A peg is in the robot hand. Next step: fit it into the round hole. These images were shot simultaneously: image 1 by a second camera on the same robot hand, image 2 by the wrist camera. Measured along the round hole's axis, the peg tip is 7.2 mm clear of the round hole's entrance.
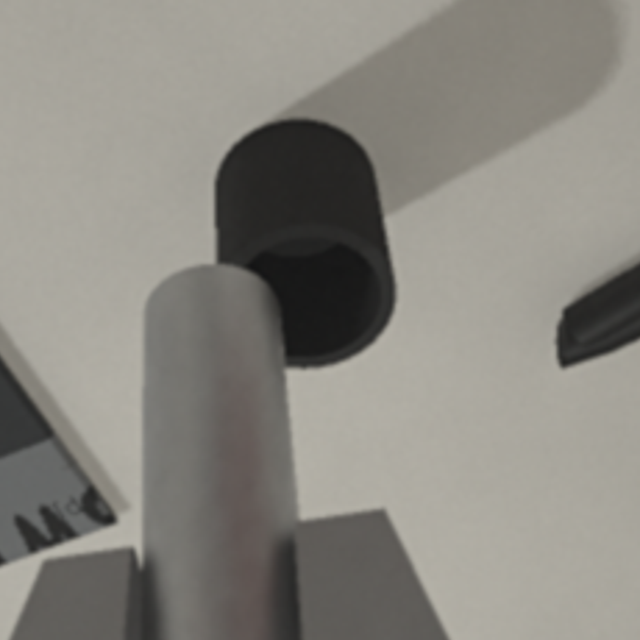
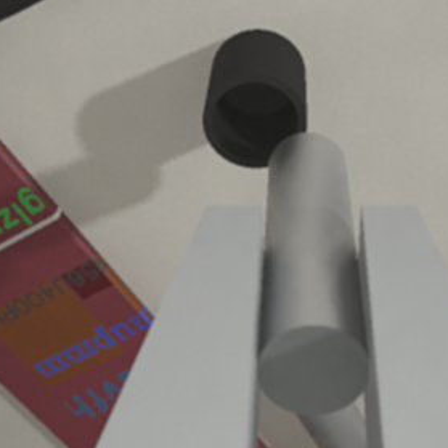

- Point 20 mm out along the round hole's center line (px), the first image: (320, 431)
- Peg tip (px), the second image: (307, 168)
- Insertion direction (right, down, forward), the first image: [0.00, -0.59, 0.81]
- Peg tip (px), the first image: (211, 317)

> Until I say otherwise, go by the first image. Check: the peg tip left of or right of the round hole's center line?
Left

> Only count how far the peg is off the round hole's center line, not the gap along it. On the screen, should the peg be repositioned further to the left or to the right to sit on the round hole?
It should be repositioned further to the right.
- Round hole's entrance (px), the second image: (255, 122)

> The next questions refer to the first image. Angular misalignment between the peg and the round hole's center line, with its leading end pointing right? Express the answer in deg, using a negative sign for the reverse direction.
-0.7

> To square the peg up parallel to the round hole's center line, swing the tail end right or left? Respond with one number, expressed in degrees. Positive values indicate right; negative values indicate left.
-0.7

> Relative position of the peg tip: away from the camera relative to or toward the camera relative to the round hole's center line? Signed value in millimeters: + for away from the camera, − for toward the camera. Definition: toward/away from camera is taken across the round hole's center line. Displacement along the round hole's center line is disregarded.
-3.9

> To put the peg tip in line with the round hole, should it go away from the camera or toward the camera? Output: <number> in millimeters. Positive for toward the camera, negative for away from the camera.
-3.9
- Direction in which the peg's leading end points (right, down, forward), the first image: [-0.01, -0.65, 0.76]
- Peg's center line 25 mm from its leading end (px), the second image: (309, 243)
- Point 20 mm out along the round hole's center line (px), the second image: (250, 181)
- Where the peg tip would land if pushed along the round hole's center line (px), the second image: (306, 148)
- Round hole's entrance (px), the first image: (306, 299)
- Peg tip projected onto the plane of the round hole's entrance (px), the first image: (210, 273)

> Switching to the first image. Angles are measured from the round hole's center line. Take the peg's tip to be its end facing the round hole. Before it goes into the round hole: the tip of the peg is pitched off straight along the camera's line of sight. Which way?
Toward the lens

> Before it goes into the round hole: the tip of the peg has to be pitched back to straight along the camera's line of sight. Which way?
Away from the lens
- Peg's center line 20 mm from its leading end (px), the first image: (218, 471)

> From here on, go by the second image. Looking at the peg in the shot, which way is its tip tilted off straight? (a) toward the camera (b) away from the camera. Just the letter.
b

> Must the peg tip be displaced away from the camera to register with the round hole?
No

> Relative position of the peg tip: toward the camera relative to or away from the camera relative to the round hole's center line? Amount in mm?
4.7 mm away
